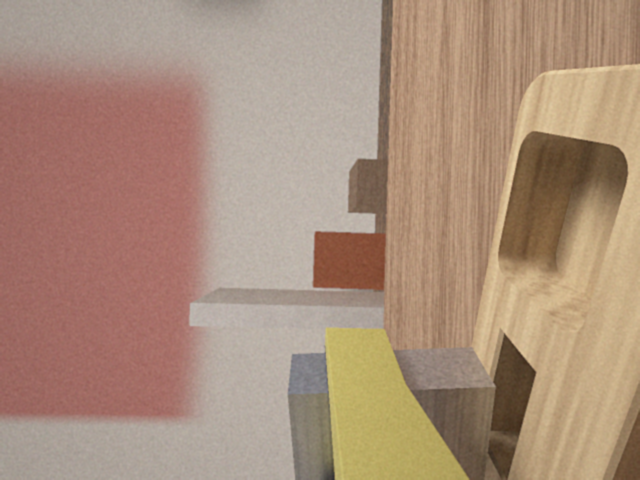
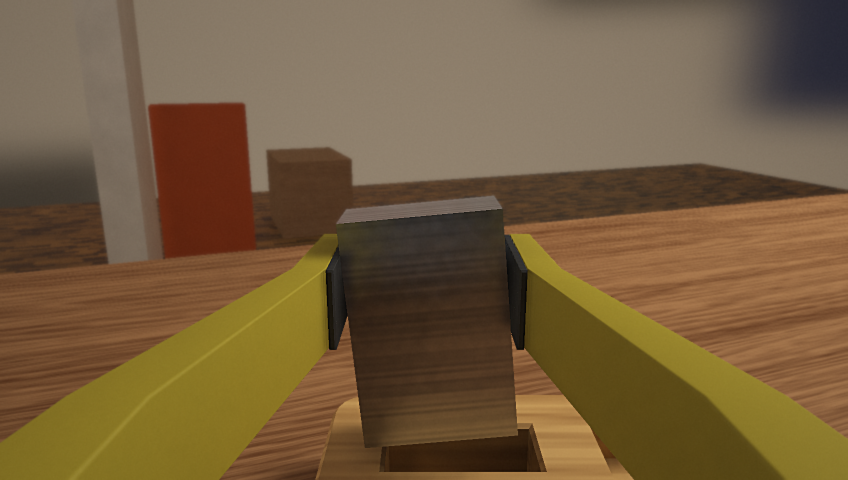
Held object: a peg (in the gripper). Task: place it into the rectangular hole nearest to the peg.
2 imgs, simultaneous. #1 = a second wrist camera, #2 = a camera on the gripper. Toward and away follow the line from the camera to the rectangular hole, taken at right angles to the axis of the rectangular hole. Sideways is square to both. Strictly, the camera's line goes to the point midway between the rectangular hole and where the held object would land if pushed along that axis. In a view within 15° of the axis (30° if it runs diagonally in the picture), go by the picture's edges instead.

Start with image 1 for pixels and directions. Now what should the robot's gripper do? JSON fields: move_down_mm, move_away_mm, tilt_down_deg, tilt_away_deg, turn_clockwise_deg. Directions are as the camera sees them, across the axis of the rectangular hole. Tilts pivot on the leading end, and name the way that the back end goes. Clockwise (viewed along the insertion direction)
{"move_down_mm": -2.9, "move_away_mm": -3.9, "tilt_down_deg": -3, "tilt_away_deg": -5, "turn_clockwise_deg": 0}
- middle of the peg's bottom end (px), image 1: (477, 416)
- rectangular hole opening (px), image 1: (502, 405)
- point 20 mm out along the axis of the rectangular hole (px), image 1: (430, 404)
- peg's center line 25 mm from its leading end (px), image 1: (388, 419)
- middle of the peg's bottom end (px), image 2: (440, 422)
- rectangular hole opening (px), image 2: (460, 445)
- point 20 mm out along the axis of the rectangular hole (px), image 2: (461, 369)
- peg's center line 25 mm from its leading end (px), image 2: (430, 322)
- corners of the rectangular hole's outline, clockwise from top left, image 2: (388, 425), (529, 425), (541, 469), (383, 469)
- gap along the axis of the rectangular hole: 5.7 mm
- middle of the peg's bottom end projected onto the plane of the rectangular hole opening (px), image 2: (440, 443)
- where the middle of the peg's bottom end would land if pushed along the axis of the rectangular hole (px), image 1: (497, 416)

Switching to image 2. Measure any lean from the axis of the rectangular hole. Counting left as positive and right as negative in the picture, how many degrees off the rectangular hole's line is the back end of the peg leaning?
5°
